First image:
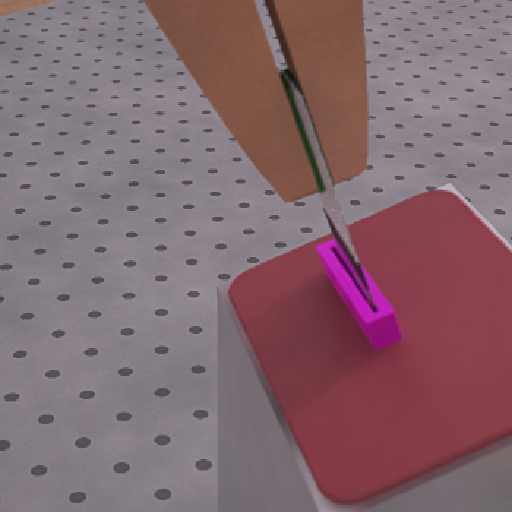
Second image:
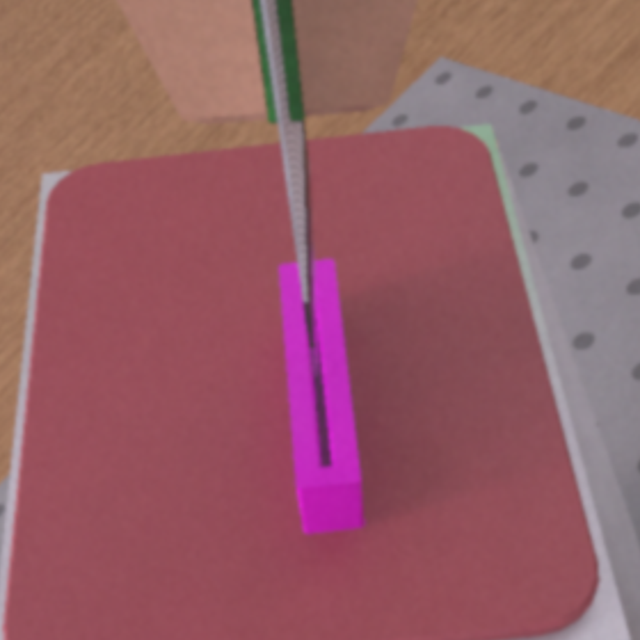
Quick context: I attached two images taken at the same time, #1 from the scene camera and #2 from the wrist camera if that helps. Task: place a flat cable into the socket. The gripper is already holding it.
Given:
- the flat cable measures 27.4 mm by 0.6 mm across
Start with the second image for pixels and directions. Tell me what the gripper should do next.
Tilt the flat cable's rear end 5° further from the camera, pivoting on its leading end. Twist it 3° anticlockwise, as seen from its rear end. Shift the flat cable 0.7 mm to the left and 7.2 mm nearer to the camera. Then push it straight in.
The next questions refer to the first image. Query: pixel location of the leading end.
[354, 274]
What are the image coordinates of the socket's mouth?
[352, 277]
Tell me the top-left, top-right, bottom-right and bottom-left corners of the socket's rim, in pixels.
[330, 247], [334, 245], [378, 309], [373, 311]
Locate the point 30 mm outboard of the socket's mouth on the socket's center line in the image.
[312, 161]
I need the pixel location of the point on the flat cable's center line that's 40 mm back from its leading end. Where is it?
[294, 102]
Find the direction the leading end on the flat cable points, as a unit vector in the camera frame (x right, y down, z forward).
[0.34, 0.83, 0.44]
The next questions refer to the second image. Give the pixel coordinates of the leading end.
[312, 274]
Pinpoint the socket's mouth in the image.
[316, 364]
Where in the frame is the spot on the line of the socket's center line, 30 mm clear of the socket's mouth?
[284, 92]
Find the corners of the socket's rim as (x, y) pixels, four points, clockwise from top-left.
[302, 278], [312, 277], [332, 463], [321, 464]
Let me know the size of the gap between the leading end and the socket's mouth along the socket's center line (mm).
5.7 mm
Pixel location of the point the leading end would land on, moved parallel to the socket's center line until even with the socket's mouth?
[317, 317]
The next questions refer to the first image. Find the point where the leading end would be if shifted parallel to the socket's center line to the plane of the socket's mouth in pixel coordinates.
[361, 295]
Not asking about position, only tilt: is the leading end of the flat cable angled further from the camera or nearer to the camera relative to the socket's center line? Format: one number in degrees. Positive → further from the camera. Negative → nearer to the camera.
-5
